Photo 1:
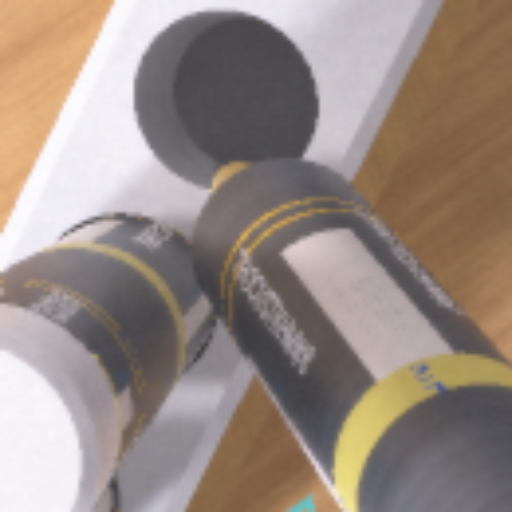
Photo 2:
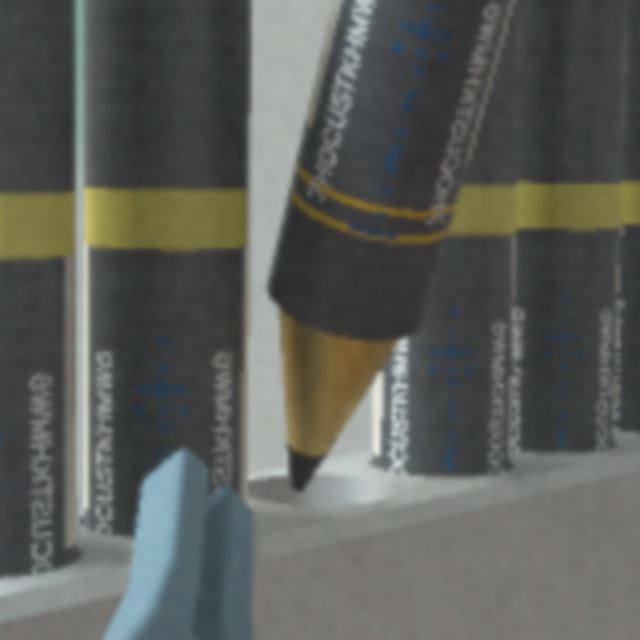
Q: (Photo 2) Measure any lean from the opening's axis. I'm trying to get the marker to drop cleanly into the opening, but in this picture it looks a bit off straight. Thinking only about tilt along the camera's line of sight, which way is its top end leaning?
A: Toward the camera
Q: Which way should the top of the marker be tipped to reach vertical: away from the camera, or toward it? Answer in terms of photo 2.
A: away
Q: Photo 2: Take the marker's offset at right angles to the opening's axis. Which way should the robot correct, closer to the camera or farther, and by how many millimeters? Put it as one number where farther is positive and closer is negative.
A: +6.7 mm
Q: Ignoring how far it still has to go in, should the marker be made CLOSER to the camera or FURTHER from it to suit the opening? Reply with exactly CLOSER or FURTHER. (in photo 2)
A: FURTHER
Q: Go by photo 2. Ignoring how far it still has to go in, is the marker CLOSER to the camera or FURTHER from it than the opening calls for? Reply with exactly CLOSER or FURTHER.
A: CLOSER
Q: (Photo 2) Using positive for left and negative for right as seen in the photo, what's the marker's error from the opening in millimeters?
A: +2.3 mm
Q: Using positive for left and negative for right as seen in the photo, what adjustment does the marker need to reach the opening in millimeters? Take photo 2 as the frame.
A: -2.3 mm
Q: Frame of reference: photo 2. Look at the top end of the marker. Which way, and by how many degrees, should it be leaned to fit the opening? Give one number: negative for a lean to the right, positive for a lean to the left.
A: +12°
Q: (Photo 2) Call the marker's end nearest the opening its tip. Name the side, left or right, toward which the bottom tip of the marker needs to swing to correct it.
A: right
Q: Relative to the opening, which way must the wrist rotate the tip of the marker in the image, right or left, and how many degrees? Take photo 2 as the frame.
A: Right, 12 degrees
